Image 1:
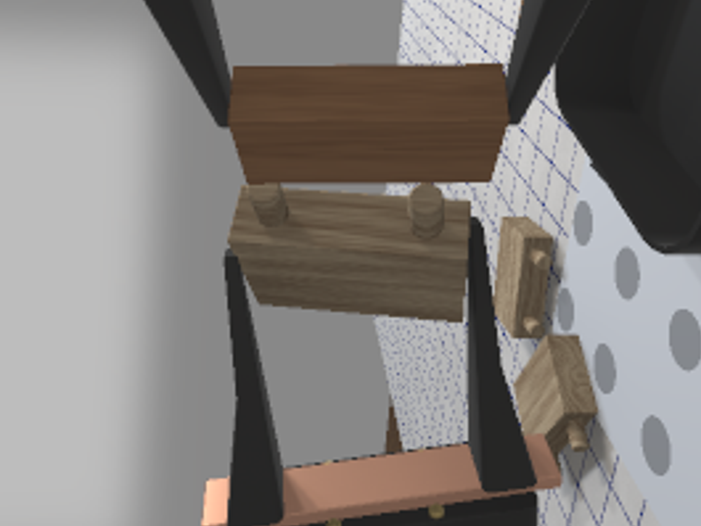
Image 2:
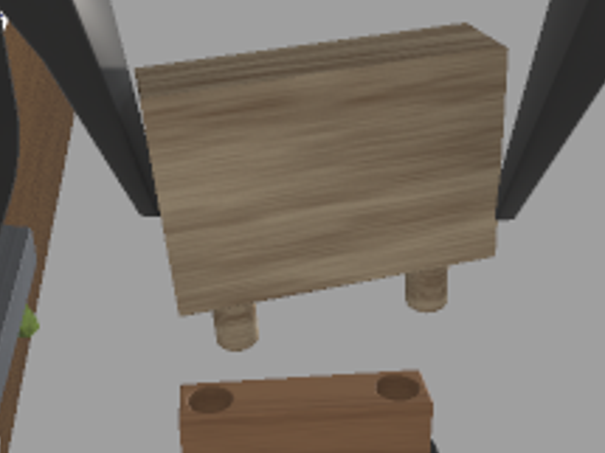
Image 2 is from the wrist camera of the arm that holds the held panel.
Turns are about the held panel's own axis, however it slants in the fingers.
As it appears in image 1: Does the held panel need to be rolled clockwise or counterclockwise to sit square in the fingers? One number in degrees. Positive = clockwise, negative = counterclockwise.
-15
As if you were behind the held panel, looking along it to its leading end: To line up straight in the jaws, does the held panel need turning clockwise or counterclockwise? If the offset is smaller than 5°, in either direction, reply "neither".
Clockwise
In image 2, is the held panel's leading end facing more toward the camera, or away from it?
Away
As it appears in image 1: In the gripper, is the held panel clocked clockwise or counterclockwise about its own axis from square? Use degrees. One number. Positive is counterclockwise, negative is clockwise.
-15
